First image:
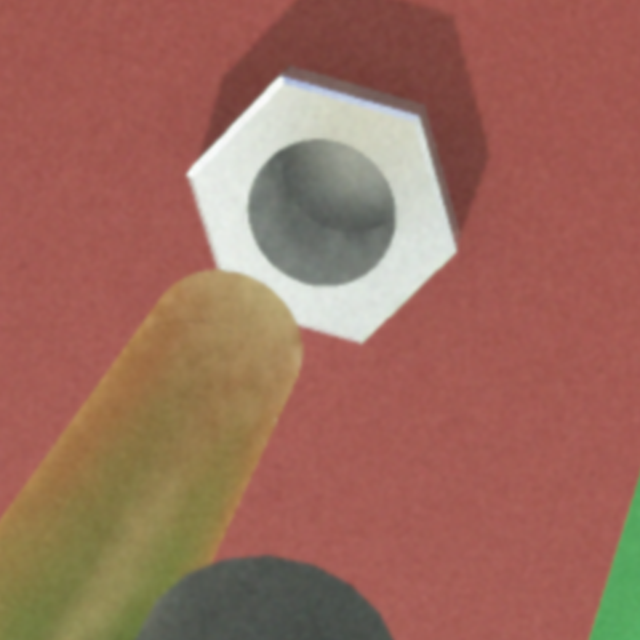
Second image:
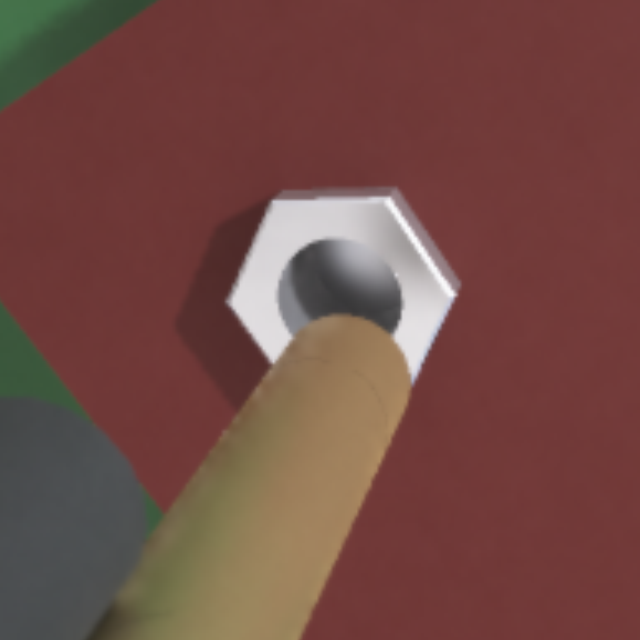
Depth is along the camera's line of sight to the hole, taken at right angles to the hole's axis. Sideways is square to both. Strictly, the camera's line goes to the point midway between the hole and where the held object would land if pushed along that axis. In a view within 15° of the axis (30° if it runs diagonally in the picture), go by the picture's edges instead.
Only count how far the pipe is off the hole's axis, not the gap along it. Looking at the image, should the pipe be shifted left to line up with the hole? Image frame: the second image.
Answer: Yes
